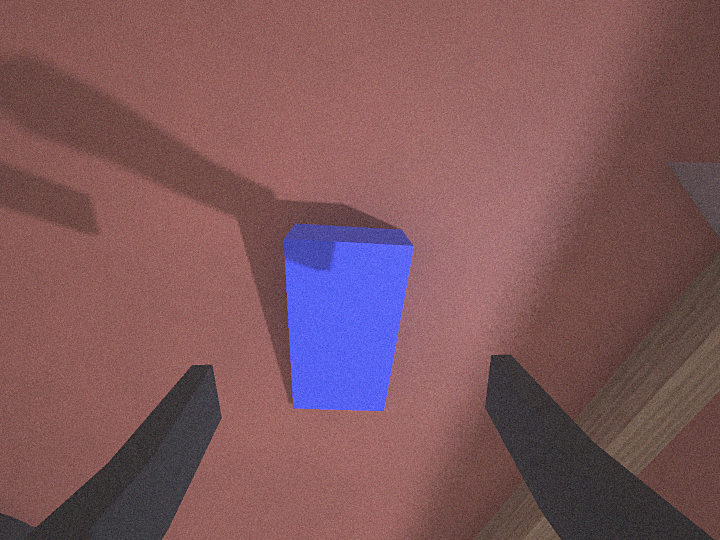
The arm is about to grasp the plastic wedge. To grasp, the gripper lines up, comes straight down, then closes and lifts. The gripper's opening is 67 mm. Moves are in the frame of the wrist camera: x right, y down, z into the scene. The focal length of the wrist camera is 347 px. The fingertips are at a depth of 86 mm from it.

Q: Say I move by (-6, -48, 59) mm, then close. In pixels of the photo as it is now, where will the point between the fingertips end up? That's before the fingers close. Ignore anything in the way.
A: (341, 225)

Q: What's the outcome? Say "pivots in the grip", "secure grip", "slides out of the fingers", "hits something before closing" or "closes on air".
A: secure grip

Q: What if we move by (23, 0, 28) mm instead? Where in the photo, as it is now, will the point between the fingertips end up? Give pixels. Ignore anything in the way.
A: (424, 358)

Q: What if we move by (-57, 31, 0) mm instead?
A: (123, 511)

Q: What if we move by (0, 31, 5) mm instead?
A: (354, 498)

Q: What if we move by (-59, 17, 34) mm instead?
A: (183, 404)

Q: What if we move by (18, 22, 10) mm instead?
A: (420, 454)
